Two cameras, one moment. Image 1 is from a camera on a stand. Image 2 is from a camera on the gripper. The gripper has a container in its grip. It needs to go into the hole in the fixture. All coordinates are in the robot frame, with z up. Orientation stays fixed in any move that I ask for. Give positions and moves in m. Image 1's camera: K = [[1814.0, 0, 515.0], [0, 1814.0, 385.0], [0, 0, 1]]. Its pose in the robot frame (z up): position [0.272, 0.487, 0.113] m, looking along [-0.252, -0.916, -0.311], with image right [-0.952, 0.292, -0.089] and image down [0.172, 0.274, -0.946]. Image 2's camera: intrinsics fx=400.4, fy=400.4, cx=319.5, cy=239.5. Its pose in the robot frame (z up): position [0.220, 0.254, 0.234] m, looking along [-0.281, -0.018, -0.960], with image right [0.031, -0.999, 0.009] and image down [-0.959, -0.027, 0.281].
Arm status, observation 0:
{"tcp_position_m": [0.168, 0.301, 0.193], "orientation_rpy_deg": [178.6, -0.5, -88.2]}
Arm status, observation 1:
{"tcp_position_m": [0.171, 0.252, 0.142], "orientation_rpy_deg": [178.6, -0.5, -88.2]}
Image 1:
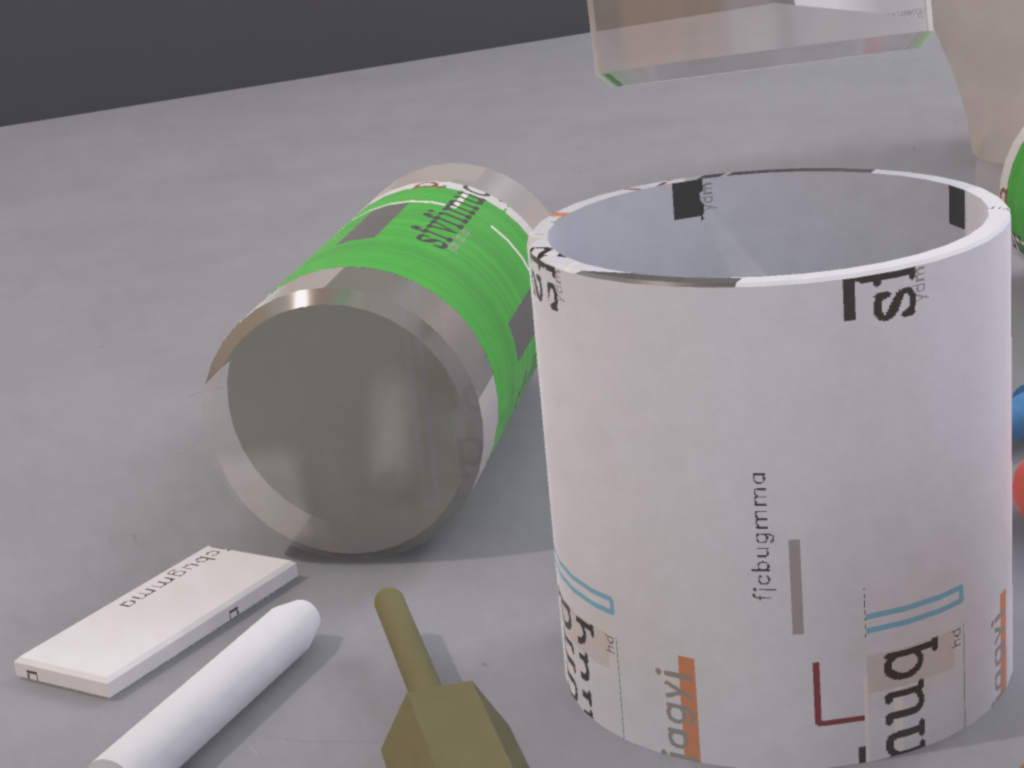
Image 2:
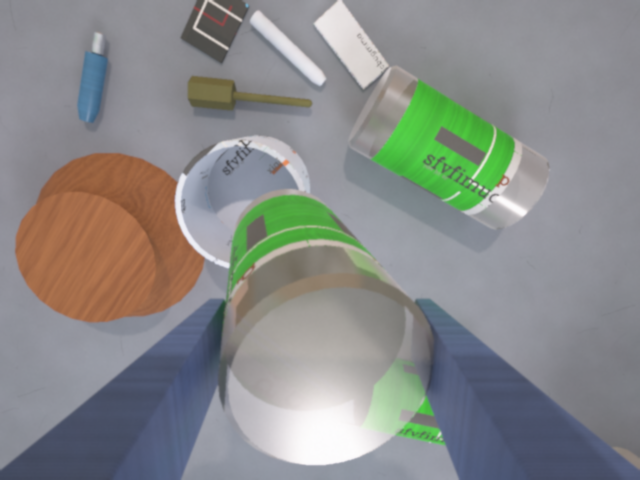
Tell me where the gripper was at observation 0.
[0.168, 0.301, 0.193]
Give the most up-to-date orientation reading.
[178.6, -0.5, -88.2]
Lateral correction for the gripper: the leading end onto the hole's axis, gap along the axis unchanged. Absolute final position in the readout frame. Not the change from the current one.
[0.181, 0.273, 0.142]
